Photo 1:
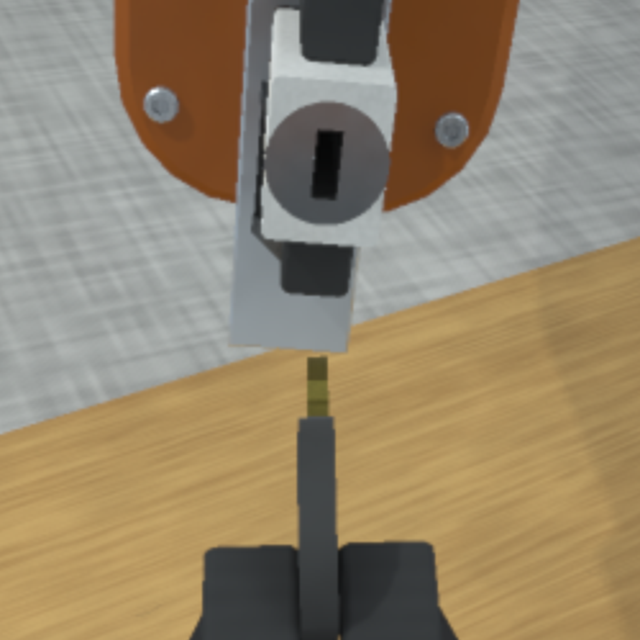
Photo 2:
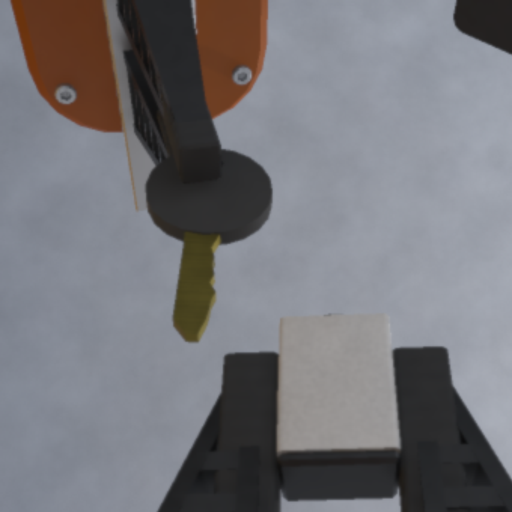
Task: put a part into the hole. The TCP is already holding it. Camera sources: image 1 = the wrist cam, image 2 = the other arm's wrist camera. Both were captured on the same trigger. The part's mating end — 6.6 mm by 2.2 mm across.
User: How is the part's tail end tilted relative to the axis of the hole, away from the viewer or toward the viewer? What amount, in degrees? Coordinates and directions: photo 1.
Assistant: toward, 1°

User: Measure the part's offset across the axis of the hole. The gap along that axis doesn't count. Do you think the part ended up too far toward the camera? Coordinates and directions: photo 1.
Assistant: No

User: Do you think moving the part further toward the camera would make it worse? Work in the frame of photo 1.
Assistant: No

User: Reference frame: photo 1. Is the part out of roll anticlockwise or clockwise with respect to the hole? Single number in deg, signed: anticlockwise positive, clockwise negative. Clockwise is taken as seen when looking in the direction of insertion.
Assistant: 7
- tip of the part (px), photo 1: (317, 364)
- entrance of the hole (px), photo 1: (326, 165)
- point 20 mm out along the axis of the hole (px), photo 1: (332, 251)
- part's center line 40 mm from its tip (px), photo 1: (319, 593)
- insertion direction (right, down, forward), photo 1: [-0.01, -0.62, 0.78]
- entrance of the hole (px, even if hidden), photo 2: (334, 339)
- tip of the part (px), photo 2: (191, 338)
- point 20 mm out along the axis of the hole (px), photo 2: (332, 246)
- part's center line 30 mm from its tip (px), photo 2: (208, 206)
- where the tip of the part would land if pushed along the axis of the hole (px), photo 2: (191, 339)
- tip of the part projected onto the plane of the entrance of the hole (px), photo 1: (317, 363)
